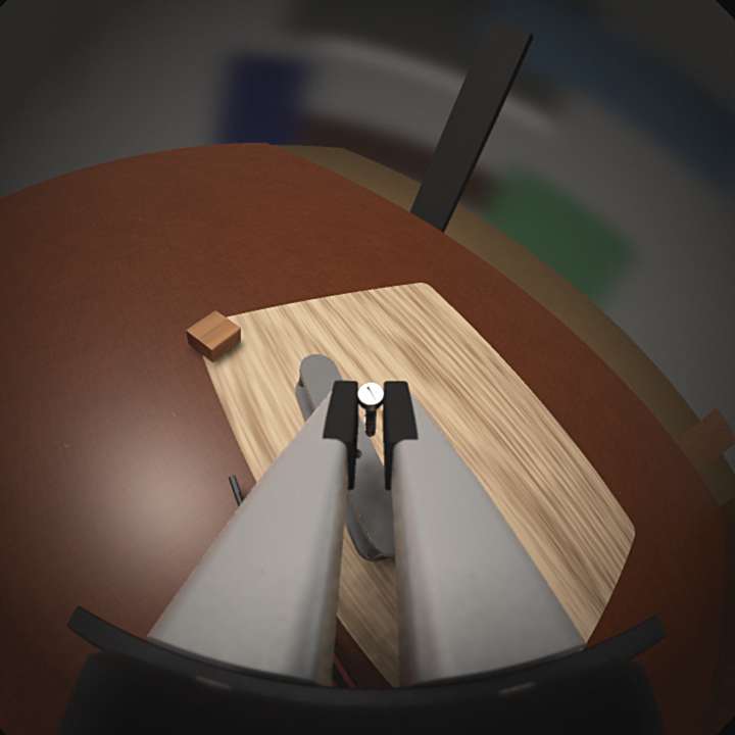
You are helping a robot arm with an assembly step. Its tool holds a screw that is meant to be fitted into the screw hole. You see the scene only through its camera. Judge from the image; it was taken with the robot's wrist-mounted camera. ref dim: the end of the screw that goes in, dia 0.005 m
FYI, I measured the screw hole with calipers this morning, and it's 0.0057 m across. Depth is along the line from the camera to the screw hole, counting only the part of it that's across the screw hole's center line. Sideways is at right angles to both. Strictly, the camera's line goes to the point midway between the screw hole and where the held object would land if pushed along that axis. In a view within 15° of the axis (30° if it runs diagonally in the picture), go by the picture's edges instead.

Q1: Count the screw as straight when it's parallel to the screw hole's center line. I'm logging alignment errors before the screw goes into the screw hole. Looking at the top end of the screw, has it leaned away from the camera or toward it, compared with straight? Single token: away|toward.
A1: toward
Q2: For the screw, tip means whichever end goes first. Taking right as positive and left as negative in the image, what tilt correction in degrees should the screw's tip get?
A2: -11°
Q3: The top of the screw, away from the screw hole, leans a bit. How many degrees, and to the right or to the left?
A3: 11° to the left
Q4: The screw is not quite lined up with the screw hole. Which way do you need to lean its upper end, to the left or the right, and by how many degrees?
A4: To the right, 11°
